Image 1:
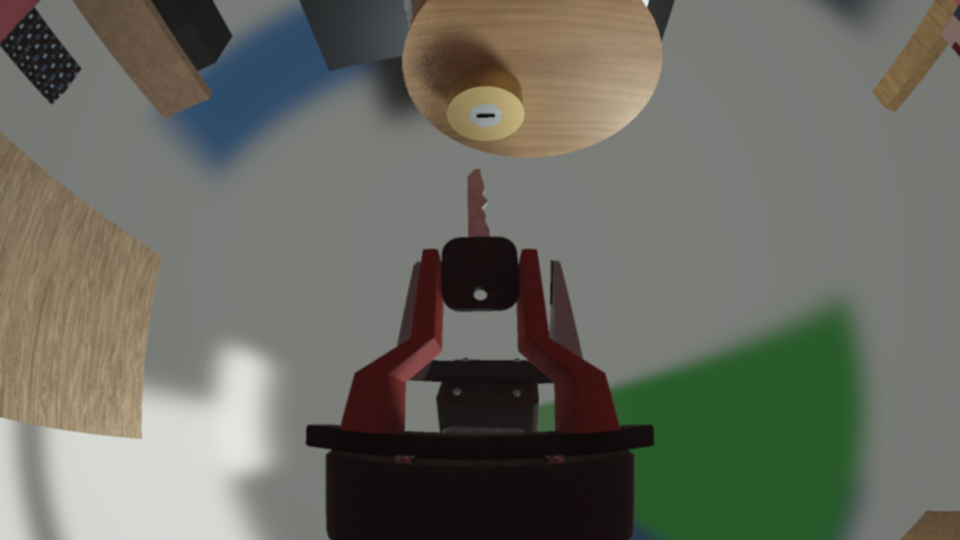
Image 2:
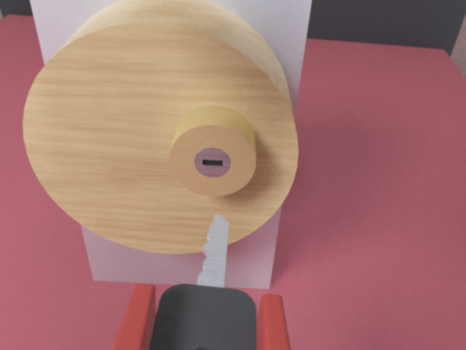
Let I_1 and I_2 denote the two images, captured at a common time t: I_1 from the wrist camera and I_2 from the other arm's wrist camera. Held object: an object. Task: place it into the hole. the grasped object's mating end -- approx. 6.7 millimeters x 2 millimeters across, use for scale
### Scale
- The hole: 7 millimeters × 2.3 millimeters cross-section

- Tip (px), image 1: (477, 170)
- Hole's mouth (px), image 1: (485, 115)
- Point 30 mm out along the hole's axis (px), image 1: (486, 176)
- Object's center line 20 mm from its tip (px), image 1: (478, 220)
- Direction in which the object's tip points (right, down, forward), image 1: [-0.02, -0.92, 0.38]
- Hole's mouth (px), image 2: (212, 162)
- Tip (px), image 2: (217, 217)
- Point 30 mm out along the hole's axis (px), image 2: (206, 222)
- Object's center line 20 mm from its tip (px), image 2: (212, 269)
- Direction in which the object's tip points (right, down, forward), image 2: [0.06, -0.60, 0.80]
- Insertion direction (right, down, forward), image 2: [0.03, -0.60, 0.80]
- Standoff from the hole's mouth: 28 mm
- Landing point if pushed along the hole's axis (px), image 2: (221, 163)
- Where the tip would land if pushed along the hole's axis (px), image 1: (477, 115)

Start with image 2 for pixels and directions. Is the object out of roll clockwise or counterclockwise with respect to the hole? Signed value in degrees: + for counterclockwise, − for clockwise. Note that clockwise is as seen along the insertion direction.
-3

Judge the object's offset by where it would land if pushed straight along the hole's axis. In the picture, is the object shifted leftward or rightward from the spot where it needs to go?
It's shifted rightward.

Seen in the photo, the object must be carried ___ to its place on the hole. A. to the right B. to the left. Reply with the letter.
B

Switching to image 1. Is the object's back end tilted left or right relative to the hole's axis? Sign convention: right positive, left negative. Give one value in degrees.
1
